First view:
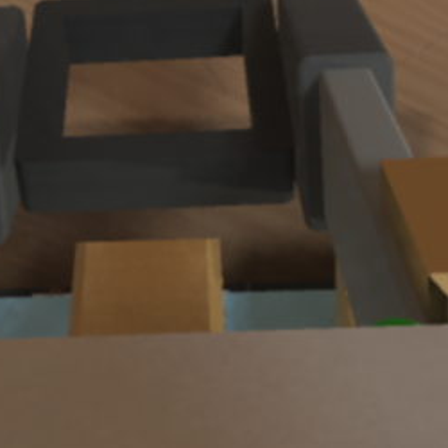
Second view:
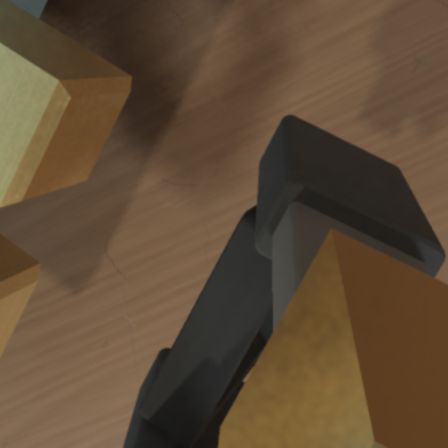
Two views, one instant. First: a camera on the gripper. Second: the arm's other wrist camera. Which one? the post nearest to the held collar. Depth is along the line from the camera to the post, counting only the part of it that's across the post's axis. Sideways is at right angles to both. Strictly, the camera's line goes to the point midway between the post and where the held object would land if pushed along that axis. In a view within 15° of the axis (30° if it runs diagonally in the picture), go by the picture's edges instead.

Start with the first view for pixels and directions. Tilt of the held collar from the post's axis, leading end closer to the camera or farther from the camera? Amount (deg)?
farther, 1 degree
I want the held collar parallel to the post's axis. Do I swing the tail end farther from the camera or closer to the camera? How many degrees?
farther, 1 degree
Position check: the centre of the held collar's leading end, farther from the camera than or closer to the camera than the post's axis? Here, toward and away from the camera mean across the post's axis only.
closer
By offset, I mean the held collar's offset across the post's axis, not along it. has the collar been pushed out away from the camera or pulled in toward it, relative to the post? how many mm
pulled in toward the camera, 1.7 mm
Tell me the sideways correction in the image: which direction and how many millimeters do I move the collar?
Left, 4.0 mm
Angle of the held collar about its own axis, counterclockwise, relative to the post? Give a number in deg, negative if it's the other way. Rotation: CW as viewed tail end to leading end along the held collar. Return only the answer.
1
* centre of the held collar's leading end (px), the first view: (156, 118)
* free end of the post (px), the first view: (145, 288)
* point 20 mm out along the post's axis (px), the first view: (135, 191)
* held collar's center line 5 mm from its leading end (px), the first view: (154, 89)
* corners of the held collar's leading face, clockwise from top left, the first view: (42, 47), (271, 35), (296, 205), (21, 215)
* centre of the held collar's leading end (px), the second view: (232, 277)
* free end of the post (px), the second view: (79, 142)
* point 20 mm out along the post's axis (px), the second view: (173, 204)
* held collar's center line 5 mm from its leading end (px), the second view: (259, 296)
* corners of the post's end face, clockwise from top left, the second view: (70, 97), (130, 91), (86, 180), (21, 201)
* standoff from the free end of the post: 34.5 mm
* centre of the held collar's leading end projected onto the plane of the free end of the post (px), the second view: (65, 164)
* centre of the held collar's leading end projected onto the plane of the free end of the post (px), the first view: (172, 294)
